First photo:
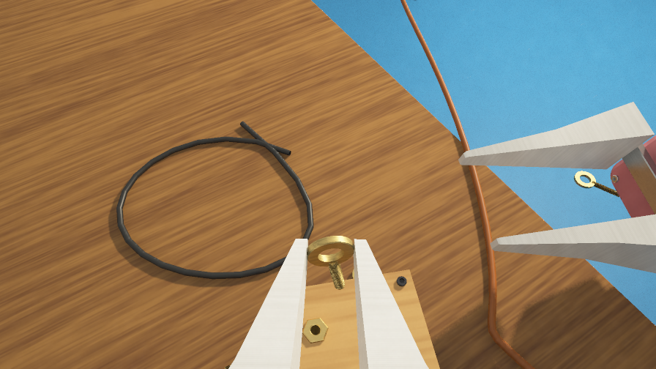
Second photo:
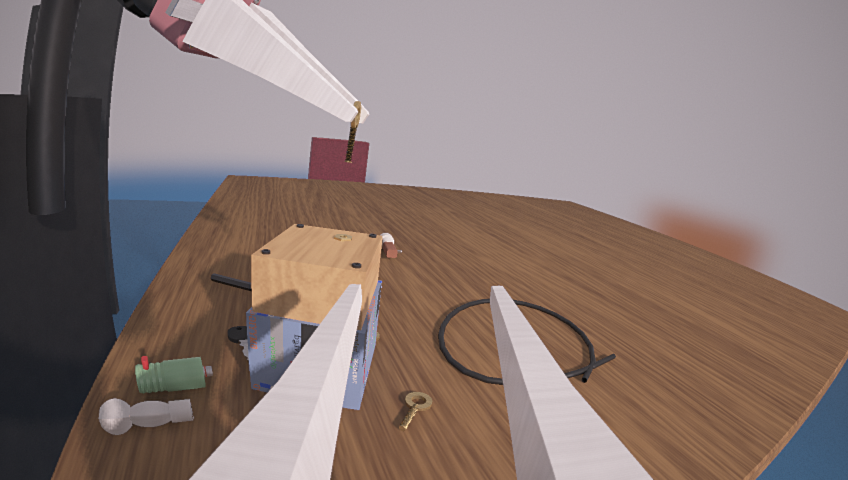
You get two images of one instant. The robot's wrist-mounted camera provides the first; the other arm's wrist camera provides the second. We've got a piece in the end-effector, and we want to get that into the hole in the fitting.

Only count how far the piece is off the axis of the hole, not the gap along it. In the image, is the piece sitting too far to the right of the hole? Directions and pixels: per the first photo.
Yes

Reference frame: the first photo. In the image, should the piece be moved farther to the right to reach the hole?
No

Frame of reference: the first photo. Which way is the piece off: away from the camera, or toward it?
away

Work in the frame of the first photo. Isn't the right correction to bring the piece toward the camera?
Yes

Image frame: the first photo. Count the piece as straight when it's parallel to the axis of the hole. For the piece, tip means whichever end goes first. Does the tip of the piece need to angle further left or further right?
Further left

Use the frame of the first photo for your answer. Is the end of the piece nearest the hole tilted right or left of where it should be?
right
